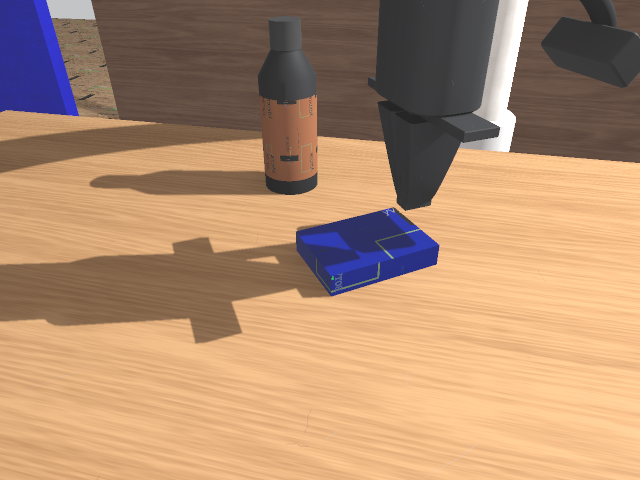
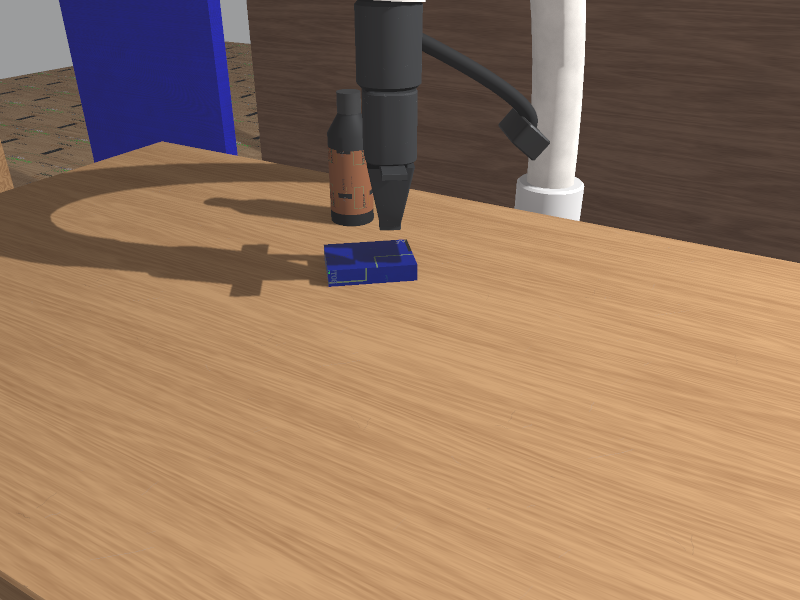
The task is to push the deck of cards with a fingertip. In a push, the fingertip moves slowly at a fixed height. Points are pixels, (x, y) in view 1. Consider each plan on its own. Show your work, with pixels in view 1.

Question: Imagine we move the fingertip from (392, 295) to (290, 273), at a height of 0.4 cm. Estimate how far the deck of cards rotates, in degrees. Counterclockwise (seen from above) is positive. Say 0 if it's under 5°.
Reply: Center of mass: (365, 247)
Looking along the push, its line passes 4.5 cm left of the center of mass.
Pushing on the left turns it clockwise.
Answer: -33

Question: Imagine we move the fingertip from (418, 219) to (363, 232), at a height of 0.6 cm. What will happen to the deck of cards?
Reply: Center of mass: (365, 247)
Looking along the push, its line passes 2.5 cm right of the center of mass.
Pushing on the right turns it counterclockwise.
Answer: It slides, and turns counterclockwise by about 20° (seen from above).
